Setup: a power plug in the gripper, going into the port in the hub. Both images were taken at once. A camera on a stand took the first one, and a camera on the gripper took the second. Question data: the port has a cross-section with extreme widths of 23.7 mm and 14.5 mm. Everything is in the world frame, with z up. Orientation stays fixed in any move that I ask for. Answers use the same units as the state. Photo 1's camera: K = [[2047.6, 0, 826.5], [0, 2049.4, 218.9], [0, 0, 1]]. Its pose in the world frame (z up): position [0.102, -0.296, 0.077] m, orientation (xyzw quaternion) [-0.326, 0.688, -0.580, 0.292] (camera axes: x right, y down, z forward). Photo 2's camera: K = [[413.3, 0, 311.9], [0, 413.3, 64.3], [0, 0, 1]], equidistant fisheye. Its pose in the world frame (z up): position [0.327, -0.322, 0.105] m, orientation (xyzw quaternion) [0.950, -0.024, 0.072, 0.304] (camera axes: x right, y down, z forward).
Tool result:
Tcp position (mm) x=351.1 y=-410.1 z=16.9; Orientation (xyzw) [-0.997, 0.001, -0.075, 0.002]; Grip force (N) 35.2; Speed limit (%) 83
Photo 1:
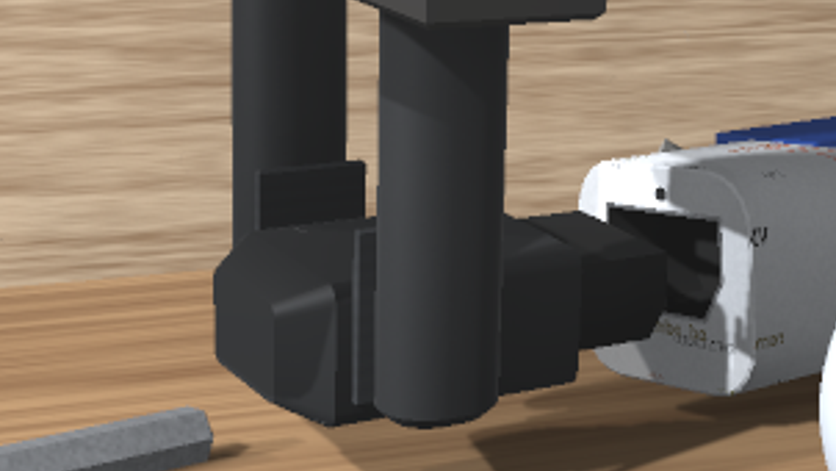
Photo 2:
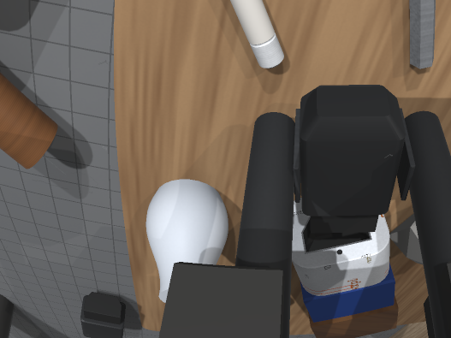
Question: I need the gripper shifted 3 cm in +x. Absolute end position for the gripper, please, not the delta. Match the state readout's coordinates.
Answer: x=381.1 y=-410.1 z=16.9

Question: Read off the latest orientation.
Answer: [-0.997, 0.001, -0.075, 0.002]
